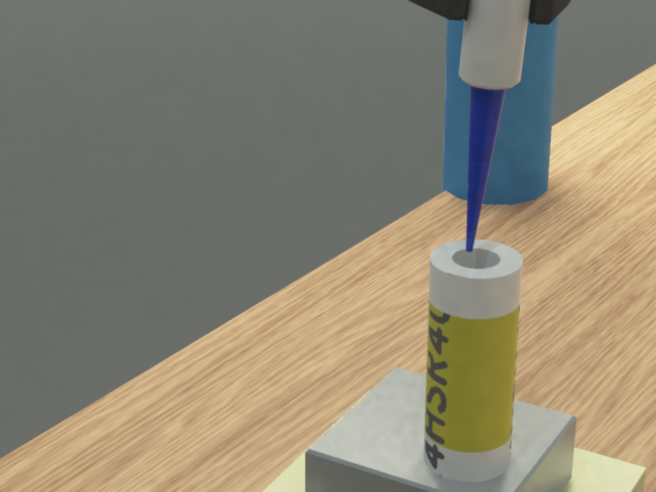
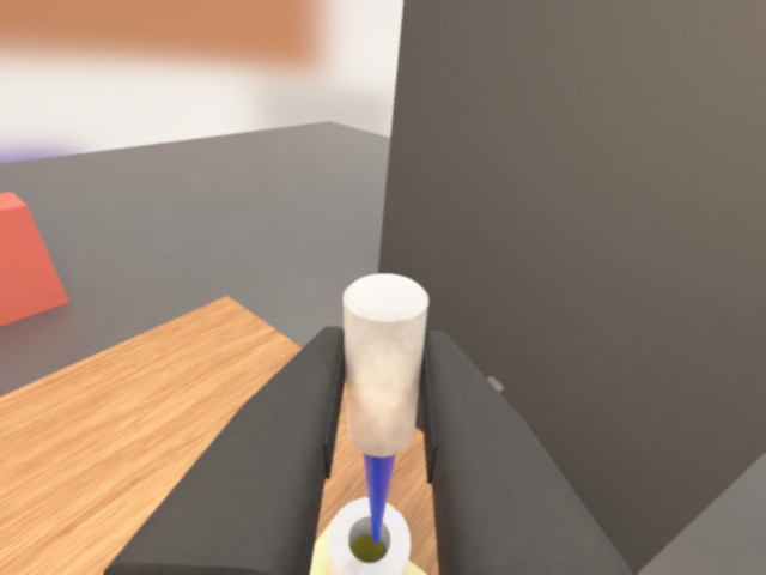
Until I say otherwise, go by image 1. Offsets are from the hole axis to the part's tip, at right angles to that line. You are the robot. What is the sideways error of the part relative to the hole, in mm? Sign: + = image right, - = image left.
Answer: -2.0 mm
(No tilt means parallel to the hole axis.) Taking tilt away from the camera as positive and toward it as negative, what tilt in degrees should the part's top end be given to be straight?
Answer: +1.9°
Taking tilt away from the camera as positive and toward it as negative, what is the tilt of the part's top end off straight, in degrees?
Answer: -1.9°
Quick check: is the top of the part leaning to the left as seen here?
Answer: No.
